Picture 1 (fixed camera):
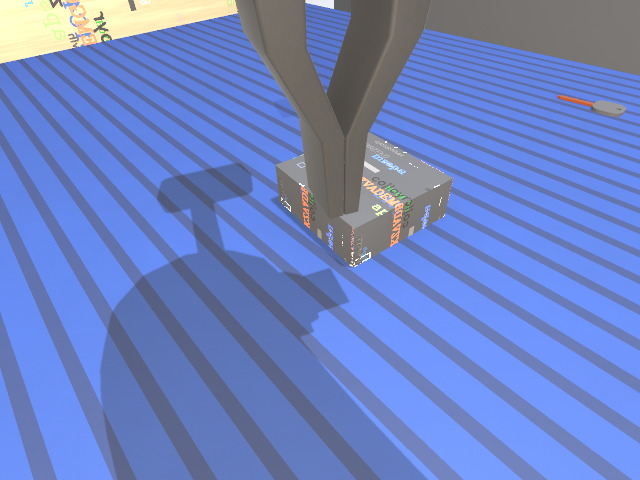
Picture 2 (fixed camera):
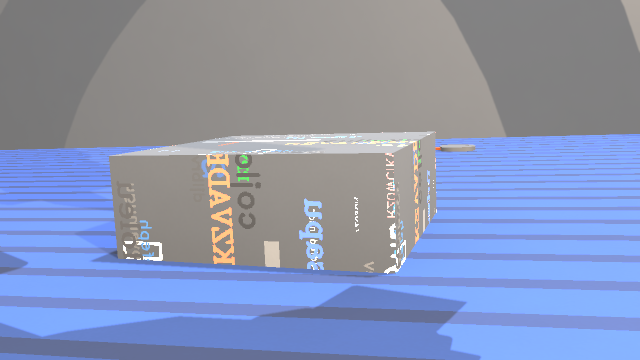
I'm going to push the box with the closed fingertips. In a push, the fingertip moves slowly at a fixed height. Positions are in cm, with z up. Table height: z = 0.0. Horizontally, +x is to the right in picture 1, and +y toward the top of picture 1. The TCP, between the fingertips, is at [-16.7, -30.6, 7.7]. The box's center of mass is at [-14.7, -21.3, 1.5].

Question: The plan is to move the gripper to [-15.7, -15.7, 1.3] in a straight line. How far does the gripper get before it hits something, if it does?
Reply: About 12.1 cm
